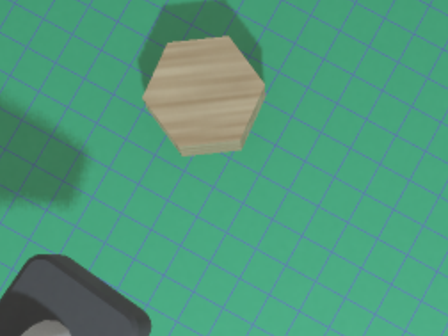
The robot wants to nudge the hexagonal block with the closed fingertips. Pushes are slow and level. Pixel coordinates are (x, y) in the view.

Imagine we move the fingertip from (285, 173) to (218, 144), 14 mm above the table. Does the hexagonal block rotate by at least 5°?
Yes.
